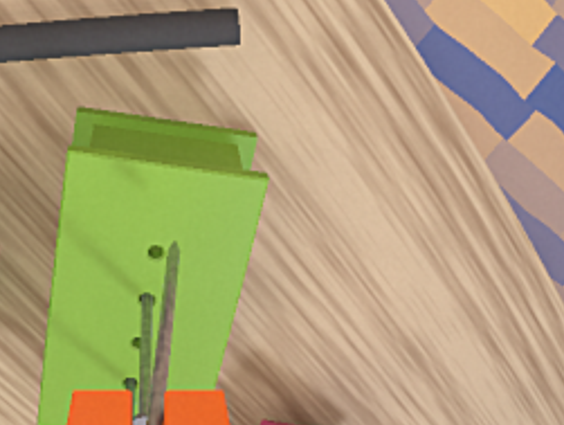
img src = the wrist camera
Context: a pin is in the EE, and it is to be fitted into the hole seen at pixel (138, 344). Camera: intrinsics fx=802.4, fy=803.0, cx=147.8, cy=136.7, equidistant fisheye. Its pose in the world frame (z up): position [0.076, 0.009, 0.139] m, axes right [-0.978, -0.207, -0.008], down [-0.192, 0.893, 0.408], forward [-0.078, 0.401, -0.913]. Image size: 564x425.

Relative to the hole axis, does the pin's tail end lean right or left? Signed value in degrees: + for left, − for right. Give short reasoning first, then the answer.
Leading end at (175, 240)
30 mm back along its center line: (161, 364)
If it were straight, that would be at (179, 359)
The difference has a component of 18.2 px left
At about 7.6 px/mm, that's 18.2 / 7.6 = 2.4 mm
Its tail end leans asin(2.4 / 30) = 5° that way, so its leading end points right
Answer: 5
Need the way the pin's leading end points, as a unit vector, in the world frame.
[-0.07, -0.05, -1.00]
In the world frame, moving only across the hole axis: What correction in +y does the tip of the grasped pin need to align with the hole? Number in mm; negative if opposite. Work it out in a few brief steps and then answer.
Move right ≈ -6.4 mm, along [-0.98, -0.21, 0.00]
Move away from the camera ≈ 27.5 mm, along [-0.21, 0.98, 0.00]
y: -6.4 × -0.21 + 27.5 × 0.98 = 28.3 mm
Answer: 28.3
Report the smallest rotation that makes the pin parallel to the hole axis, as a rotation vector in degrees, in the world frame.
[3, -4, 0]
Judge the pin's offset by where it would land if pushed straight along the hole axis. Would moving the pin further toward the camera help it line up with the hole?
No
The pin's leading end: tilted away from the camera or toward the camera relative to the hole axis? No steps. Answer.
Toward
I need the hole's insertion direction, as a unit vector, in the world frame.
[0.00, 0.00, -1.00]
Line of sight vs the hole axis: 39°
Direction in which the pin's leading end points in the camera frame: [0.09, -0.43, 0.90]
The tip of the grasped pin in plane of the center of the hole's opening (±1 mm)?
No
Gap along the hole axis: 7.4 mm
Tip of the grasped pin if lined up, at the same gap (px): (137, 369)
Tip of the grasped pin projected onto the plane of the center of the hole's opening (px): (174, 218)
